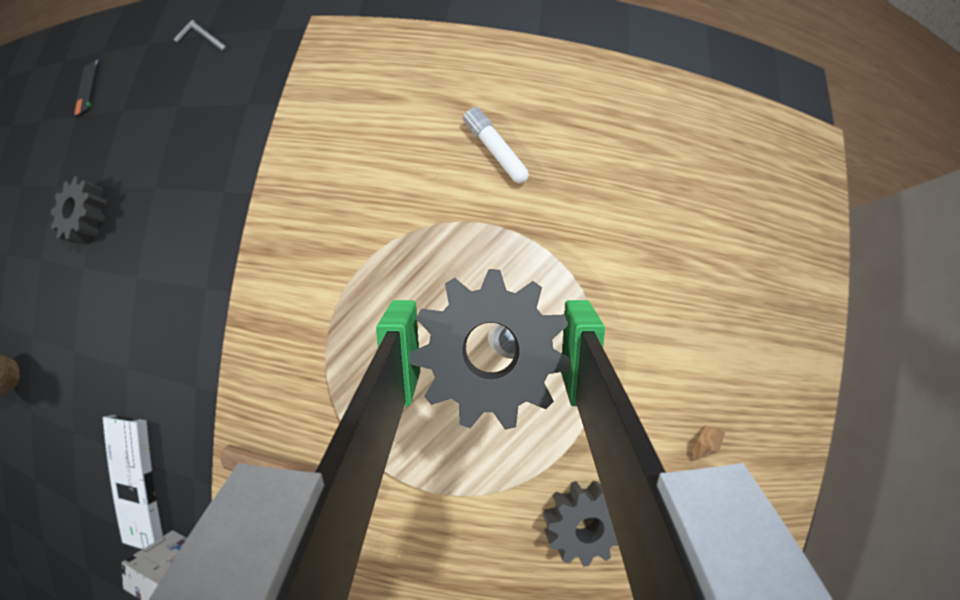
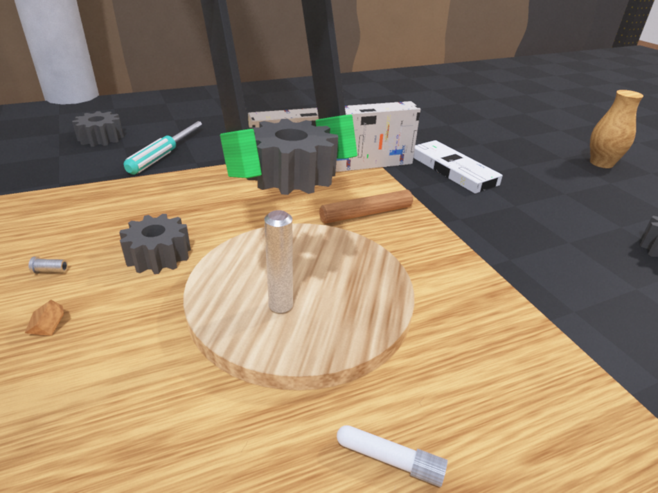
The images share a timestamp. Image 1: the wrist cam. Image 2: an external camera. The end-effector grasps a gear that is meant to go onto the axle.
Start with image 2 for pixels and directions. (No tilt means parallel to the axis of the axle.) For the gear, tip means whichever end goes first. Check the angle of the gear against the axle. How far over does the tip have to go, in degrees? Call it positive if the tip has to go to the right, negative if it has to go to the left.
+2°
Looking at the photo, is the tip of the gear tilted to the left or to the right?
To the left.
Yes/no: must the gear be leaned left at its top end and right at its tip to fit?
yes
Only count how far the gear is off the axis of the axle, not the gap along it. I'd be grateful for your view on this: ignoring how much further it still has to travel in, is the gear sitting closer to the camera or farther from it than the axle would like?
farther
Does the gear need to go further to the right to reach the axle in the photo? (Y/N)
N
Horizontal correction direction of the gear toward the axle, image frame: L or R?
L
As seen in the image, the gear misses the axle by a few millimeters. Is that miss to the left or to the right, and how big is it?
To the right, 6 mm
